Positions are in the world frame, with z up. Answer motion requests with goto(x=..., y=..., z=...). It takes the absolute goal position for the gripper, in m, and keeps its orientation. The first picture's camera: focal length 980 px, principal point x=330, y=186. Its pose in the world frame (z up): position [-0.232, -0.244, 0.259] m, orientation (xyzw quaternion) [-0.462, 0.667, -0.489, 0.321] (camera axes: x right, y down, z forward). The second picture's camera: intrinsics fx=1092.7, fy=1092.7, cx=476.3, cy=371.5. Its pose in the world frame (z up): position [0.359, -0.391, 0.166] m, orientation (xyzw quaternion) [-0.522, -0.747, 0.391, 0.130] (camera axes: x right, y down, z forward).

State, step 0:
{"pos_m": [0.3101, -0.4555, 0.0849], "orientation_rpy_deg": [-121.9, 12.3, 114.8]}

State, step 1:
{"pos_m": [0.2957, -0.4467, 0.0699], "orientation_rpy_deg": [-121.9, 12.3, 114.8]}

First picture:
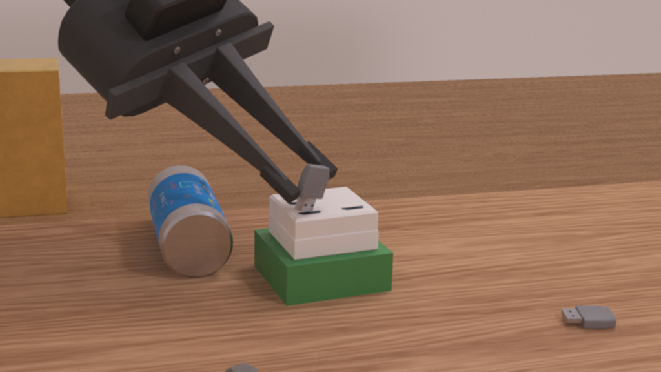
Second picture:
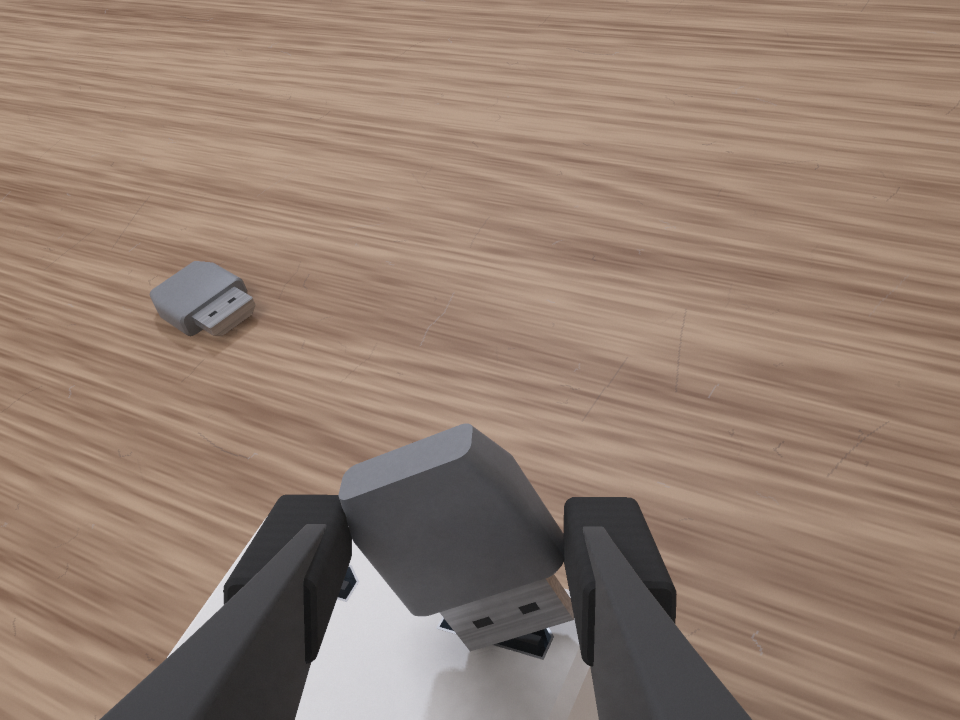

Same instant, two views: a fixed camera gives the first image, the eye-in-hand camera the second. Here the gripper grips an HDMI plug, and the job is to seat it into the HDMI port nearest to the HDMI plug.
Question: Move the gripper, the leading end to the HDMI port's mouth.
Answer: goto(x=0.2959, y=-0.4505, z=0.0679)
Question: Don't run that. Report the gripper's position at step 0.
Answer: [0.3101, -0.4555, 0.0849]
